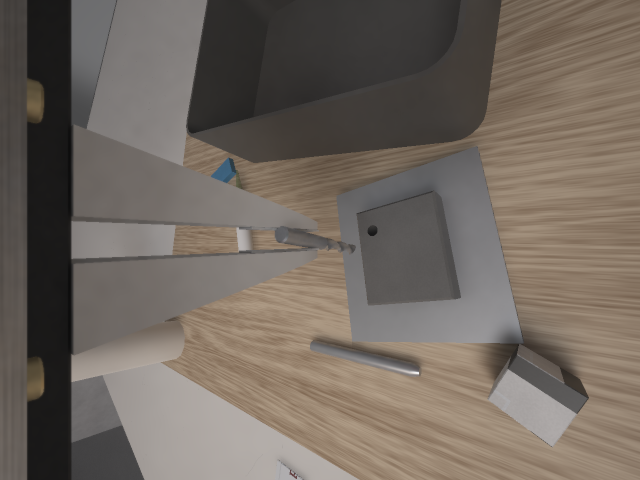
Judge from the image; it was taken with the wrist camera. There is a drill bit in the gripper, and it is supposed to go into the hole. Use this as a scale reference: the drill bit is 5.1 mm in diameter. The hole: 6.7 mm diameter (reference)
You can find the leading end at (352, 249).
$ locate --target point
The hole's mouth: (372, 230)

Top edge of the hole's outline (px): (373, 225)
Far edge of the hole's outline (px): (367, 229)
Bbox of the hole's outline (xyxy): [367, 225, 377, 236]
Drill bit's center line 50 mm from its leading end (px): (298, 238)
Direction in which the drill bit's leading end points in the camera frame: [0.45, 0.11, 0.89]
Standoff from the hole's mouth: 3.30 cm
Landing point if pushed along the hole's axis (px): (381, 255)
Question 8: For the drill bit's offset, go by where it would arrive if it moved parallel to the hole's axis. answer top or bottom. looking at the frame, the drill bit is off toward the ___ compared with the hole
bottom
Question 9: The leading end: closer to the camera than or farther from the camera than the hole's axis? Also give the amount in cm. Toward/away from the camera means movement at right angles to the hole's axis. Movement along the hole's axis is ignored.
Closer, 0.96 cm
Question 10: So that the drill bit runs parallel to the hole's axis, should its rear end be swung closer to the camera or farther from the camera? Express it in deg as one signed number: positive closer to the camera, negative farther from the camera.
-10
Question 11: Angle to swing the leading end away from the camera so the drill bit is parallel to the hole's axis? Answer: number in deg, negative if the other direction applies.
-10
